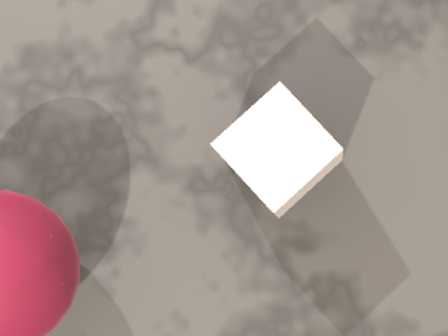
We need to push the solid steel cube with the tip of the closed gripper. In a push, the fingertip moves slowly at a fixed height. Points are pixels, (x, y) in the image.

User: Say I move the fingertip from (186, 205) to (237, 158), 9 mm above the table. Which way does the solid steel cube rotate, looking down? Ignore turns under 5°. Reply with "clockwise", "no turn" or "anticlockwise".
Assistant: clockwise
